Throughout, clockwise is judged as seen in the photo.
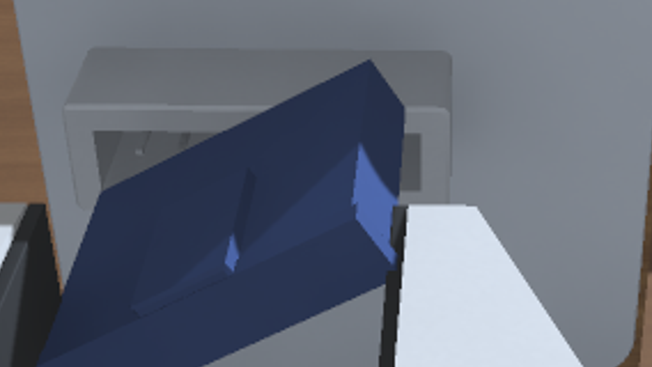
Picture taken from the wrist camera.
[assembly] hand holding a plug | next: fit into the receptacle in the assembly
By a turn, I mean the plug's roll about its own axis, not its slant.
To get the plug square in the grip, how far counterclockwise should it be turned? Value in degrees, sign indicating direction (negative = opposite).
-30
